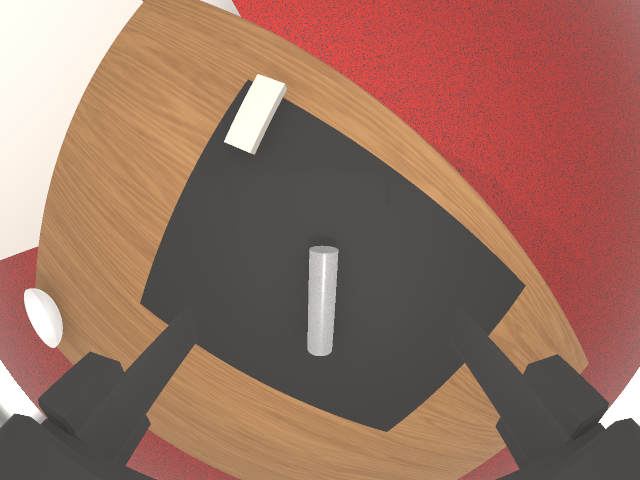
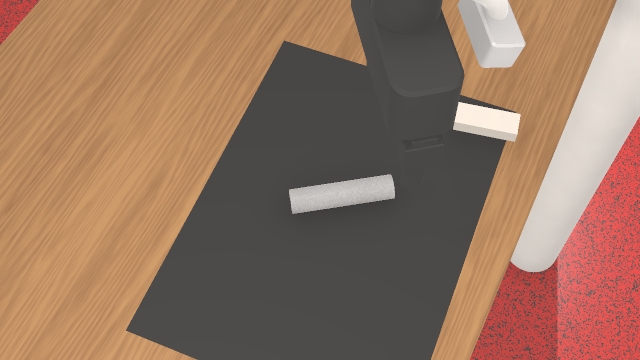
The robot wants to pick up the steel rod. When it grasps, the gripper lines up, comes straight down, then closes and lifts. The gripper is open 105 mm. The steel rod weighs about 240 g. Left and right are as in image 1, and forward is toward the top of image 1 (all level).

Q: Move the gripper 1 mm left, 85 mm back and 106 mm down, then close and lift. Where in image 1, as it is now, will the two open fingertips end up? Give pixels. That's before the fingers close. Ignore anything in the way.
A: (263, 343) and (381, 344)

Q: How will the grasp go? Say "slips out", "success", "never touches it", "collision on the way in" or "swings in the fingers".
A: success

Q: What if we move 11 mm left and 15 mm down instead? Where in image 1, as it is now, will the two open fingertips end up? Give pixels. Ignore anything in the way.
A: (188, 306) and (417, 310)

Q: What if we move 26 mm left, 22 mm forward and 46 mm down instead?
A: (186, 243) and (375, 244)

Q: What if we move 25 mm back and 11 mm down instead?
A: (215, 355) and (431, 356)
